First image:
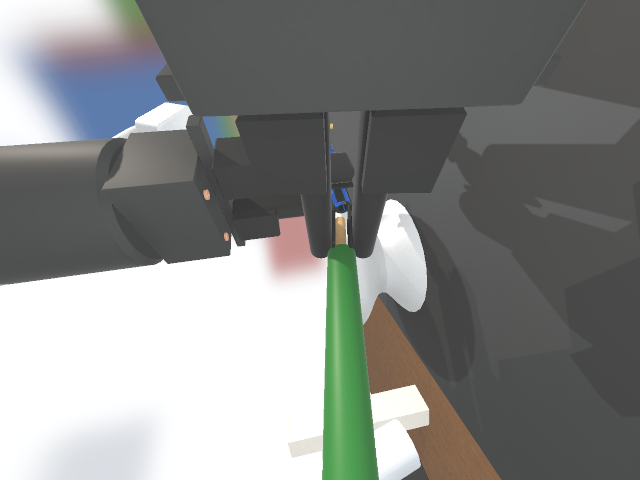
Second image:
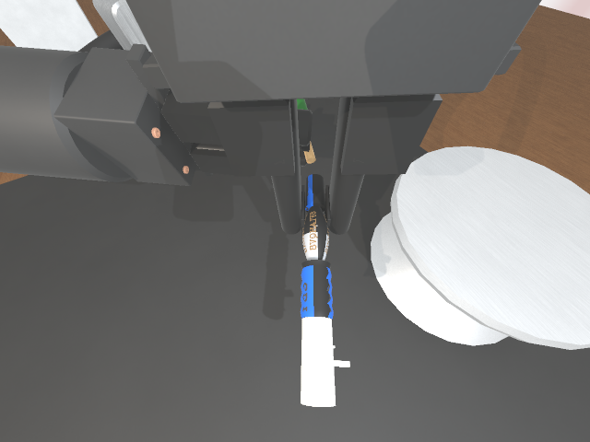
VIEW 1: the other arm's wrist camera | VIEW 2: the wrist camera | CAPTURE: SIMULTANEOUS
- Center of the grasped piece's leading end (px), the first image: [342, 207]
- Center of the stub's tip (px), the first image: [340, 220]
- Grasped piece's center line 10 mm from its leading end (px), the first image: [338, 195]
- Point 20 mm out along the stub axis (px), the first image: [339, 201]
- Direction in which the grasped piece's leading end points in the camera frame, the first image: [0.18, 0.79, -0.58]
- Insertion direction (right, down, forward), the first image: [-0.04, 0.64, -0.76]
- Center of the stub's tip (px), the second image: [311, 160]
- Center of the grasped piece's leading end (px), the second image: [314, 180]
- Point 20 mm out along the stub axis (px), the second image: [319, 191]
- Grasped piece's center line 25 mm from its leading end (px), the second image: [315, 217]
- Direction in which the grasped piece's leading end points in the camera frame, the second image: [0.04, -0.85, 0.53]
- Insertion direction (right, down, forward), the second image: [-0.21, -0.92, 0.33]
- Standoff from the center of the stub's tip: 1.18 cm
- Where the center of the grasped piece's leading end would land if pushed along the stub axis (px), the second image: [310, 162]
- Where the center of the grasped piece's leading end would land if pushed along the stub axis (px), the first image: [343, 219]

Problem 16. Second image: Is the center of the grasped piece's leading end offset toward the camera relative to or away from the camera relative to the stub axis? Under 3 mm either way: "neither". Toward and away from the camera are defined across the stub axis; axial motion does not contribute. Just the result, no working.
neither

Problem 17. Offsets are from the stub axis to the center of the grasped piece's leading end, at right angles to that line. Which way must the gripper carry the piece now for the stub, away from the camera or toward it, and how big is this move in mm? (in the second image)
Toward the camera, 1.5 mm.

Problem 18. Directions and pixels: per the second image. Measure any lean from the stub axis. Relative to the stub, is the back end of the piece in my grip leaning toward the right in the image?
No

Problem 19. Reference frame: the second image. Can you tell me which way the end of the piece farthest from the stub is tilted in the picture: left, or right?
Left

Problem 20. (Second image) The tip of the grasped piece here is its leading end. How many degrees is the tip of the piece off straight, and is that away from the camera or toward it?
15°, away from the camera

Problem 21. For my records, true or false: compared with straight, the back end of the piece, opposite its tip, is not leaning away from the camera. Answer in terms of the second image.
True
